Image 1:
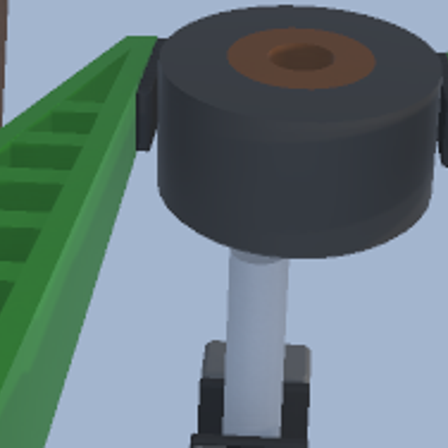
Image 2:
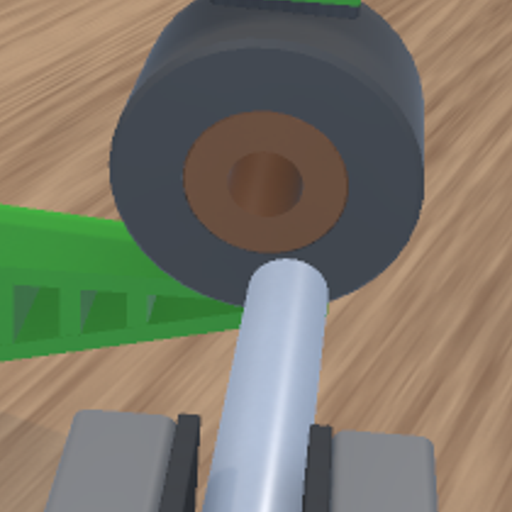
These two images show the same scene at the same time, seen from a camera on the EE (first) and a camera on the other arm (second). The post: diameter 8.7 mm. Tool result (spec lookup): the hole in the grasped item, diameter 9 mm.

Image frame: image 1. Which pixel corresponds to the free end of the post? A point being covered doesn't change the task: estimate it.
(259, 246)

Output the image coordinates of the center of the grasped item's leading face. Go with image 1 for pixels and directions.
(294, 181)

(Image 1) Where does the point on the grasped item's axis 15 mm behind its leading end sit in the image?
(300, 80)

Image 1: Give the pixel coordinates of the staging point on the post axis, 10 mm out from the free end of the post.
(262, 184)

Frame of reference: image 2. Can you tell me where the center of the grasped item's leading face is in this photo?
(265, 184)

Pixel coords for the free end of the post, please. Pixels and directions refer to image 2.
(288, 292)

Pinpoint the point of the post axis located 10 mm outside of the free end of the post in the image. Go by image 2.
(297, 236)

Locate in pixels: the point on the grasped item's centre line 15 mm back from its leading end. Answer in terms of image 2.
(279, 120)

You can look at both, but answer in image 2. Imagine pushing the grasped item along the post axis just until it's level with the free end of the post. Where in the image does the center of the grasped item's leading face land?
(250, 253)

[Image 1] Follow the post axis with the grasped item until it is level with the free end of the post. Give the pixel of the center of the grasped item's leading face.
(290, 266)

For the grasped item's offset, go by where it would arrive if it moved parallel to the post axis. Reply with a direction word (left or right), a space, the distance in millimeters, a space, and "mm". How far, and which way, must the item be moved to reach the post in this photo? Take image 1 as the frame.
left 4.5 mm

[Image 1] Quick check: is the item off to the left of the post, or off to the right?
It's off to the right.

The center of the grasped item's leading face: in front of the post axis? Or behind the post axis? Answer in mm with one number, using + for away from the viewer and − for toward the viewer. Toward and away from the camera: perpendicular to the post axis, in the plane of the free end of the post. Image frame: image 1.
-4.5

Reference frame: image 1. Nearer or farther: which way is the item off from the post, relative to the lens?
Nearer
